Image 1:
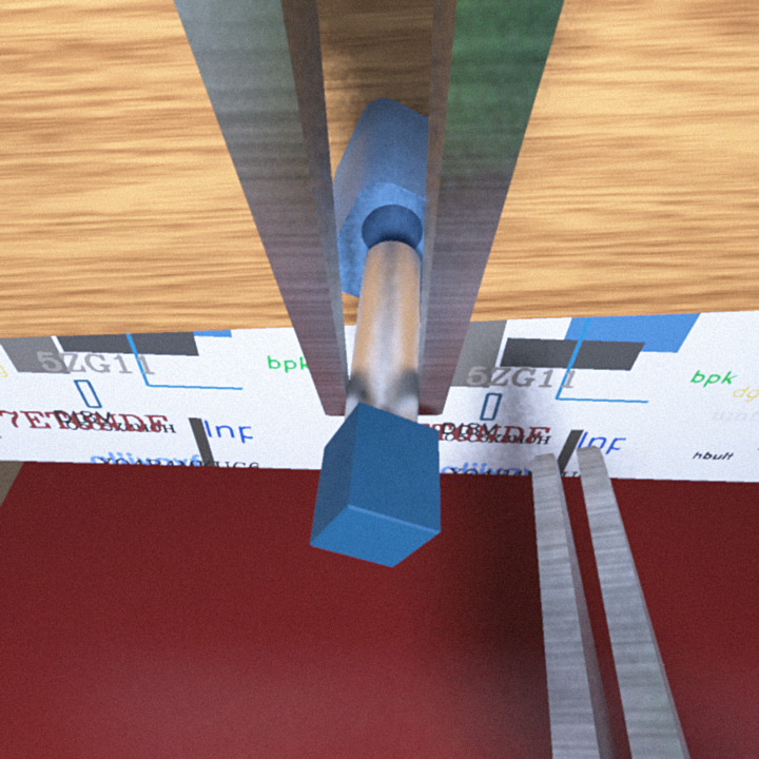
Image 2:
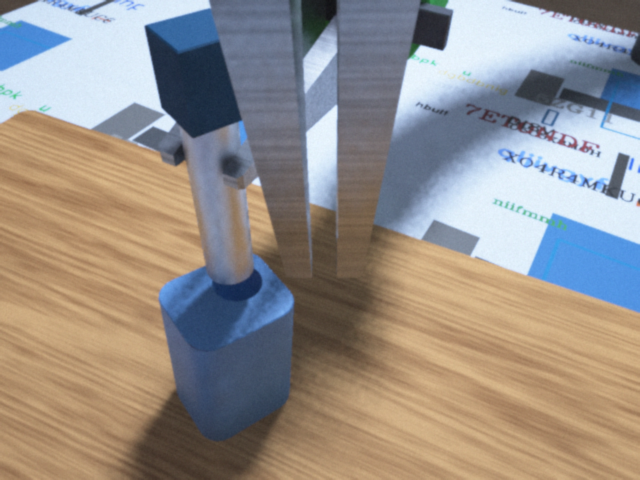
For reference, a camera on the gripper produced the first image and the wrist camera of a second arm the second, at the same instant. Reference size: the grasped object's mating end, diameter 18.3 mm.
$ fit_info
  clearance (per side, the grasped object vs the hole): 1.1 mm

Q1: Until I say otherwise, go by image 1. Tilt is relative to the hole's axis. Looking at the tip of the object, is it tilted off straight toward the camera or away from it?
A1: Toward

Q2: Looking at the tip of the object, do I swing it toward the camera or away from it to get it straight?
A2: Away

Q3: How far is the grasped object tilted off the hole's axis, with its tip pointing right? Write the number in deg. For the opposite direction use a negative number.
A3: +3

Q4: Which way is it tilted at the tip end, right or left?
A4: right

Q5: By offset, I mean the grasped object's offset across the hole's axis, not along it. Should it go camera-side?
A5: Yes.

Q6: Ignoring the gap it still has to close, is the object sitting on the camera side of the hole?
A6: No

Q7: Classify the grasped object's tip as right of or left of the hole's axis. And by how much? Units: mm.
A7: 0 mm

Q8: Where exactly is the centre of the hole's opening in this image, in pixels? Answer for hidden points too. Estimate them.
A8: (392, 232)

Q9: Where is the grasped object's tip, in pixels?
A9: (392, 265)

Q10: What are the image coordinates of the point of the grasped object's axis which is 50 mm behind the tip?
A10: (383, 381)

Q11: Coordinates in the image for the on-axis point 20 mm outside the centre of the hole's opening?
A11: (392, 268)

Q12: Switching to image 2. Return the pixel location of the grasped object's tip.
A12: (230, 267)

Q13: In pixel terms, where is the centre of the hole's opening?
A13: (237, 282)

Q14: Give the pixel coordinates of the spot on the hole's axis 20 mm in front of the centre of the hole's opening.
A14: (235, 247)

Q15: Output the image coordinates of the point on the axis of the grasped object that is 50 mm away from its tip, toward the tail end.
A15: (214, 161)

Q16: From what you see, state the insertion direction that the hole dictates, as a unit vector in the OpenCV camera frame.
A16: [-0.06, 0.72, 0.69]

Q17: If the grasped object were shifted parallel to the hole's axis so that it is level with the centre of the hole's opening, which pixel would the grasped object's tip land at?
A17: (231, 288)

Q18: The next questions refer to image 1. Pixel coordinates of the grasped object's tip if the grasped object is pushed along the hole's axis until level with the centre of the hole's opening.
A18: (391, 243)
